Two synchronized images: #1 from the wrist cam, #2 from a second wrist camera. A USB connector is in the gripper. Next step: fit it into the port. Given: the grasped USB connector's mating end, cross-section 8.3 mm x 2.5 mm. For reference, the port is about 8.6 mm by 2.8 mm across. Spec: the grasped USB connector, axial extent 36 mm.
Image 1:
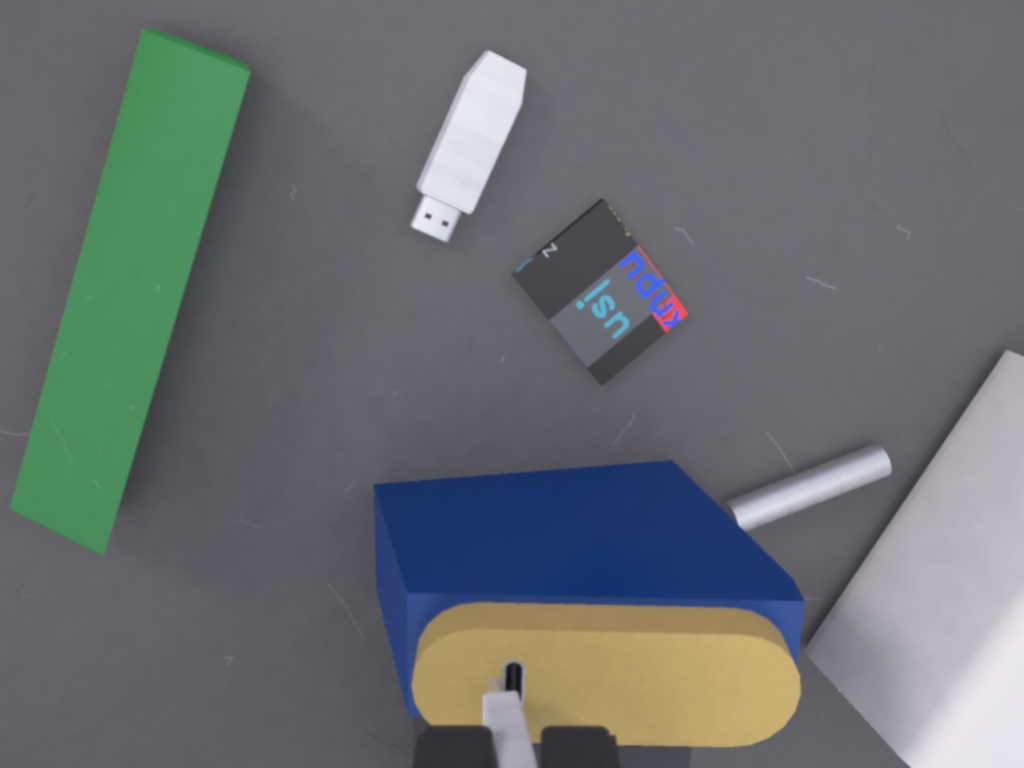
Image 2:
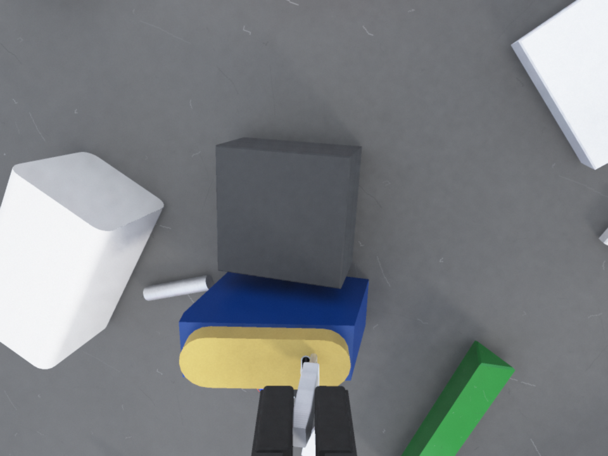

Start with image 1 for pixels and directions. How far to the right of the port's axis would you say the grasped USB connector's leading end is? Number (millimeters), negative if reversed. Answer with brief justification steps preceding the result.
Tip at (495, 699), port at (513, 684)
Gap along the axis ≈ 0.6 mm
Pushed straight in, it lands at (495, 697)
Its miss has a component of 18.2 px to the left
Scale that way ≈ 6.0 px/mm
Offset = 18.2 / 6.0 = 3.0 mm
Answer: -3.0

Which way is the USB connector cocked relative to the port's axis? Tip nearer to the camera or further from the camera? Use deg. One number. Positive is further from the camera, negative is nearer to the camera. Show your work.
Tip at (495, 699)
10 mm back along its center line: (502, 732)
If it were straight, that would be at (493, 737)
The difference has a component of 4.7 px nearer to the camera
At about 5.35 px/mm, that's 4.7 / 5.35 = 0.9 mm
Its back end leans asin(0.9 / 10) = 5° that way, so its tip points further from the camera
Answer: +5

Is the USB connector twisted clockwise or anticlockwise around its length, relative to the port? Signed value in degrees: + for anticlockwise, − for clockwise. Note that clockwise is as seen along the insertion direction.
+1

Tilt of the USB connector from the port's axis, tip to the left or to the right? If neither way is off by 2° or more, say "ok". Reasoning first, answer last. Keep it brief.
Tip at (495, 699)
10 mm back along its center line: (502, 732)
If it were straight, that would be at (493, 737)
The difference has a component of 9.0 px to the right
At about 6.36 px/mm, that's 9.0 / 6.36 = 1.4 mm
Its back end leans asin(1.4 / 10) = 8° that way, so its tip points to the left
Answer: left

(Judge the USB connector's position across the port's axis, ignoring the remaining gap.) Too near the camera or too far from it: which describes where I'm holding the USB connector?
Too far from it.

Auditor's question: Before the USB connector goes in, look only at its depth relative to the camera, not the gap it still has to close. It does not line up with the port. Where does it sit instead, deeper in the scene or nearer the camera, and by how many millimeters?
Deeper in the scene, 2.5 mm

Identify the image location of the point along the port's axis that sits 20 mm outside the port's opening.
(512, 764)

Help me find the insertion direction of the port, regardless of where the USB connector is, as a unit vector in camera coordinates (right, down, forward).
[0.01, -0.32, 0.95]

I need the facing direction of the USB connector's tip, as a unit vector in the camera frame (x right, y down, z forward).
[-0.14, -0.23, 0.96]

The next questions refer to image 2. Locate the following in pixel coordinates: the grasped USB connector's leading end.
(314, 361)

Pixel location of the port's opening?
(305, 366)

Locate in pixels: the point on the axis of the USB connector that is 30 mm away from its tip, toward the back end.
(302, 422)

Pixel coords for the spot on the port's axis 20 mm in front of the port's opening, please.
(305, 401)

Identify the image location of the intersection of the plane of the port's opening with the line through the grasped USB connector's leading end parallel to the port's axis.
(314, 361)

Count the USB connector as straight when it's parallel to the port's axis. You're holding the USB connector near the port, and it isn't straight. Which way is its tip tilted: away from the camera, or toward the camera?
toward

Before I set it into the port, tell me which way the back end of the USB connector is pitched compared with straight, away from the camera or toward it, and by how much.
Away from the camera by 5°

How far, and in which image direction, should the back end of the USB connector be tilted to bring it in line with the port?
8° to the right

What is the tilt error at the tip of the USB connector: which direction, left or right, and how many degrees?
Right, 8°
